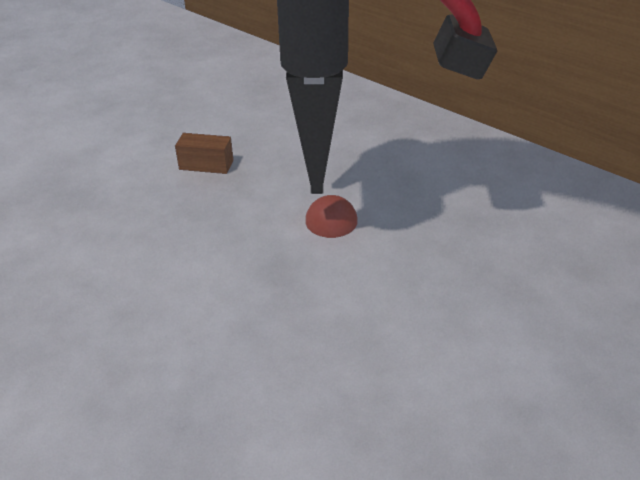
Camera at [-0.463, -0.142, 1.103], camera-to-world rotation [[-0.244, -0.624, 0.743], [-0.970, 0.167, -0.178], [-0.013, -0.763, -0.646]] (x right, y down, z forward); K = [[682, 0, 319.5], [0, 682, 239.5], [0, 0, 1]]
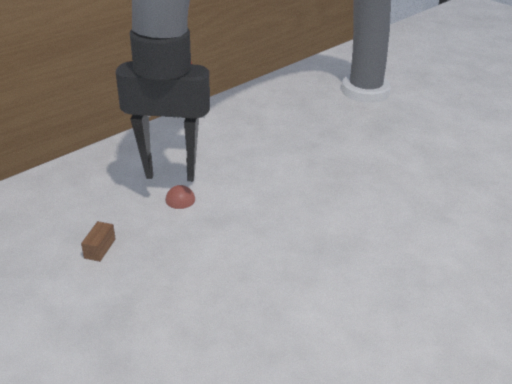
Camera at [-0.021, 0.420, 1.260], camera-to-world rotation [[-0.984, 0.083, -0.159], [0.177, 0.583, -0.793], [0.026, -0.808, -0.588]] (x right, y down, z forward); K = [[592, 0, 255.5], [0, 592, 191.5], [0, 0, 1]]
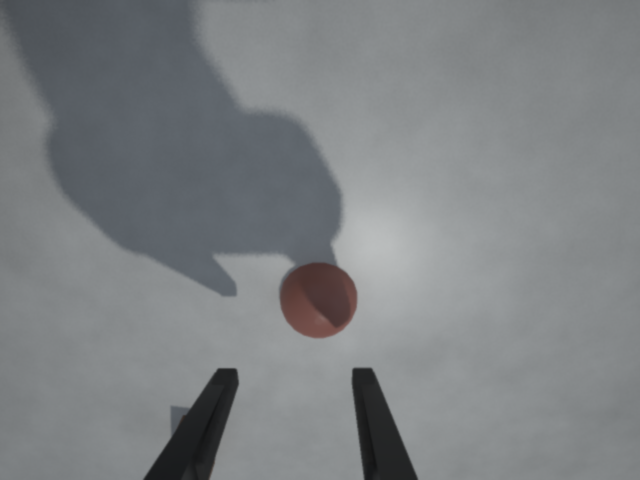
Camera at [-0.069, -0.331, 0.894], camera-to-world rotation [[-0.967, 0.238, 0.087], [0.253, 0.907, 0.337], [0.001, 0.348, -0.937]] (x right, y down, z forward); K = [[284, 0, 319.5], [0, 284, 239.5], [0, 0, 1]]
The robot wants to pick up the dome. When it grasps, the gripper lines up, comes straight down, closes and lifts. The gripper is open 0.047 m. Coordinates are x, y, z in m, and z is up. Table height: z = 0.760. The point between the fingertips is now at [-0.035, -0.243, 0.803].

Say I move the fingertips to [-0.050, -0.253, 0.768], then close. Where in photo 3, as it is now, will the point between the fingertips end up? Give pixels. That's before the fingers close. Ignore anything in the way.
[321, 301]

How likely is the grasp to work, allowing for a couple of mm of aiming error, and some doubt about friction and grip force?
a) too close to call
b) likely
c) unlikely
a

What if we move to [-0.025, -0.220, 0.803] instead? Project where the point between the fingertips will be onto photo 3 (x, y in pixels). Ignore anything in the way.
[288, 419]

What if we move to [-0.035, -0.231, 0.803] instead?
[302, 396]

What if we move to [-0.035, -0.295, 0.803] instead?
[253, 266]

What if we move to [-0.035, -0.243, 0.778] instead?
[299, 335]

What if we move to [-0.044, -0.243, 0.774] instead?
[316, 326]

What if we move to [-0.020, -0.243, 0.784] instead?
[267, 350]
